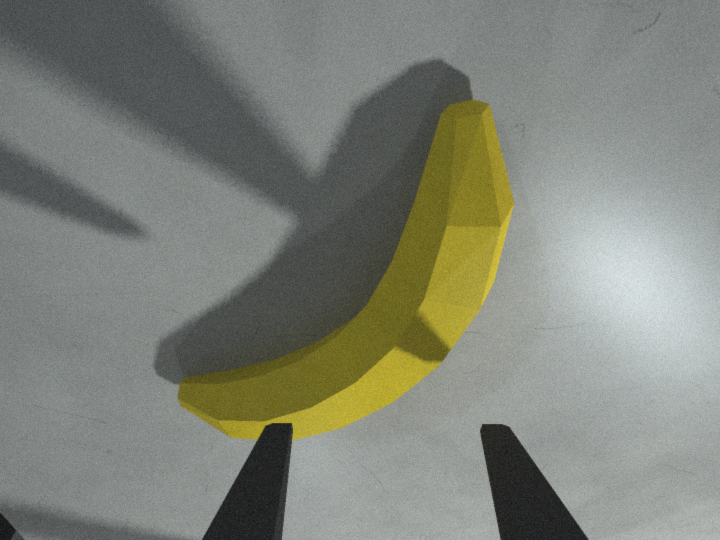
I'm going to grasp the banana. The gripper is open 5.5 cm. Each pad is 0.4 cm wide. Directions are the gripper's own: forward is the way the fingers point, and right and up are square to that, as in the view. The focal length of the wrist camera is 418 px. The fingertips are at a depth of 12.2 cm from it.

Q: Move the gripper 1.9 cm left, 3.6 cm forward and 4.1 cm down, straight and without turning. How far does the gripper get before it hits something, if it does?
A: About 2.8 cm

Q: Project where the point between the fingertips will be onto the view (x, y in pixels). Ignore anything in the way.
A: (330, 397)

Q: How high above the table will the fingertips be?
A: 0.7 cm

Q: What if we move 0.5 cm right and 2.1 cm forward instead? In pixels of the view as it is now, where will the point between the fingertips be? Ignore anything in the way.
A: (397, 366)

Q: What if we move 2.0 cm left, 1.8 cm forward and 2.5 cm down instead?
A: (325, 415)

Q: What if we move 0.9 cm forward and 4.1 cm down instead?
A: (379, 463)

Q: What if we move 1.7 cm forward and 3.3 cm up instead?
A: (390, 303)

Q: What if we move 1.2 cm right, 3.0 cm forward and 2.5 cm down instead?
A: (410, 389)

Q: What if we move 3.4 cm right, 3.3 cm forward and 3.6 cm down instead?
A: (461, 398)

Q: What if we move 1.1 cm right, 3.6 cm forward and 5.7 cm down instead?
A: (400, 419)
